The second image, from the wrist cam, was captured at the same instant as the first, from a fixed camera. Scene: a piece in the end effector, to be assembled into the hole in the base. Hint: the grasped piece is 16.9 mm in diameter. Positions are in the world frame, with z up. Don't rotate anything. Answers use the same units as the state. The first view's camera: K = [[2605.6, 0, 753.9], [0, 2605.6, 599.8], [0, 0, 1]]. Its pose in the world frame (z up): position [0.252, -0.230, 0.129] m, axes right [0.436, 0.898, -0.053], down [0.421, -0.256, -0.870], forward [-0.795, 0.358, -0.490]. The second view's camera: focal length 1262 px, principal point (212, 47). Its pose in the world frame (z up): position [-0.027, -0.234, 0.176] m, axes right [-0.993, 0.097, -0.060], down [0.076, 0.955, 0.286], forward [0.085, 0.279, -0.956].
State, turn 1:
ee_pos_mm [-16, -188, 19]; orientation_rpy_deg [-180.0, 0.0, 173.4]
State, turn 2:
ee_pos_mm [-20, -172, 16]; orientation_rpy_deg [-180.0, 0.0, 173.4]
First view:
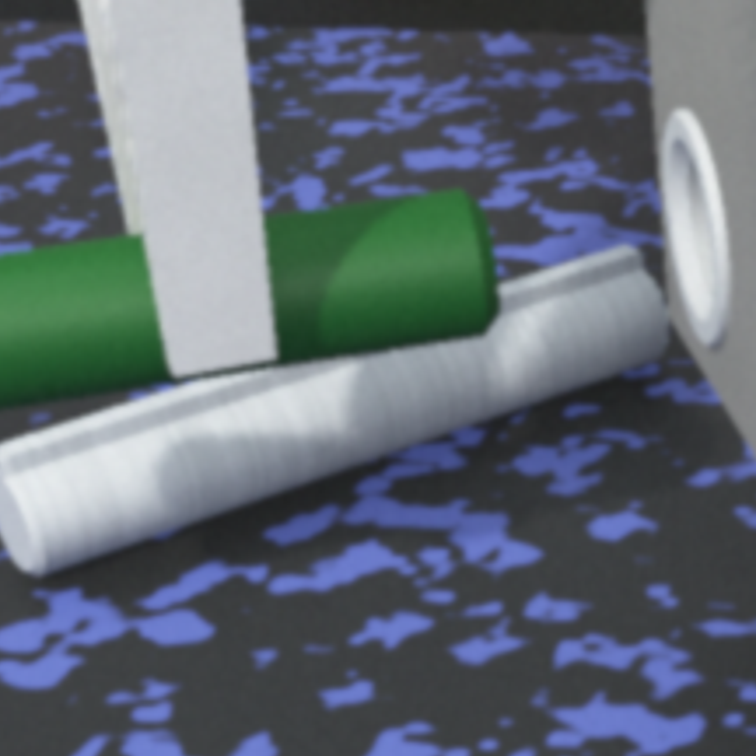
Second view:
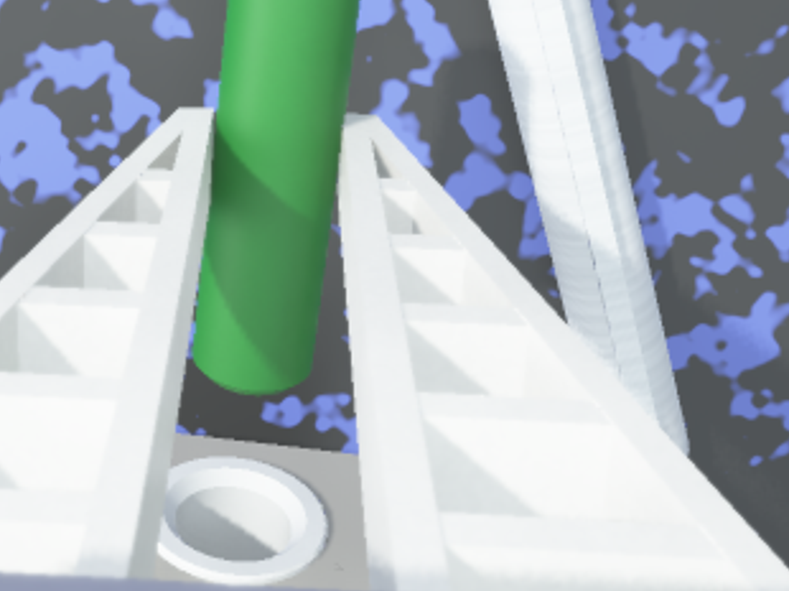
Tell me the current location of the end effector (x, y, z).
[-20, -172, 16]

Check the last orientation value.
[-180.0, 0.0, 173.4]

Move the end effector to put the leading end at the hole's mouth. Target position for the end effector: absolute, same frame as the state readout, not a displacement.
[-16, -149, 16]
